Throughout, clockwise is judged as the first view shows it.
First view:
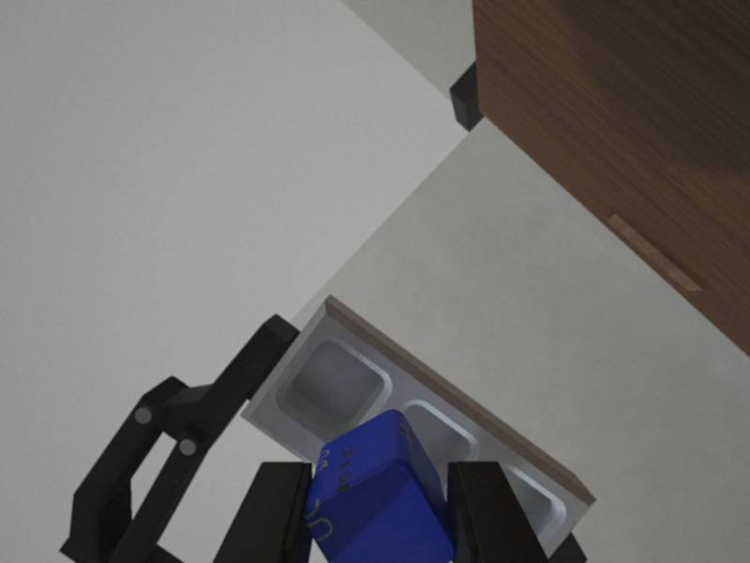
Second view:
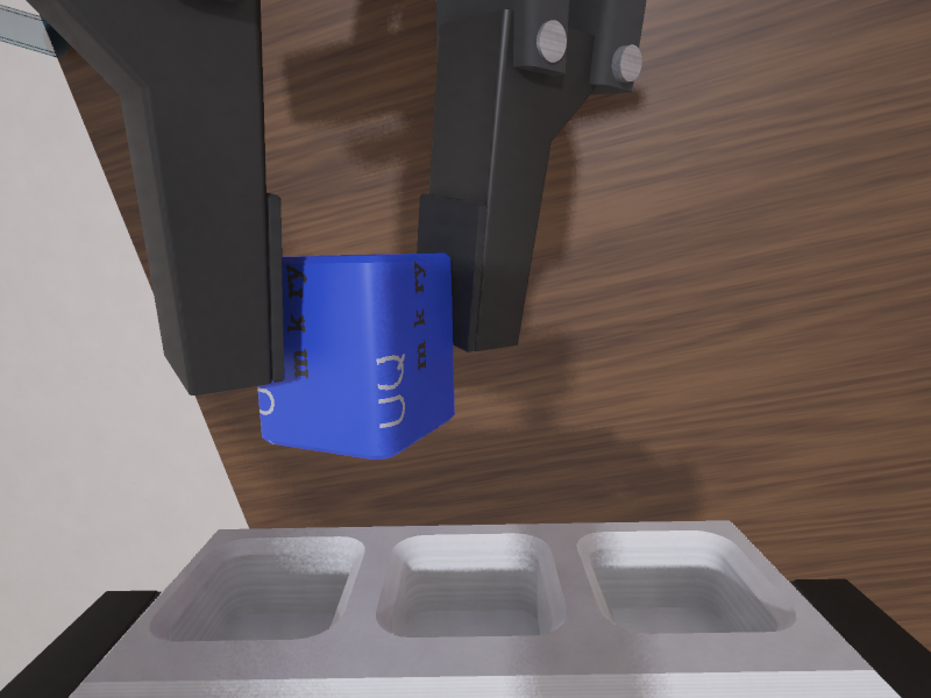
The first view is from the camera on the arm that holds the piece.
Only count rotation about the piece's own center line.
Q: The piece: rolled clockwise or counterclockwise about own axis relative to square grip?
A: counterclockwise
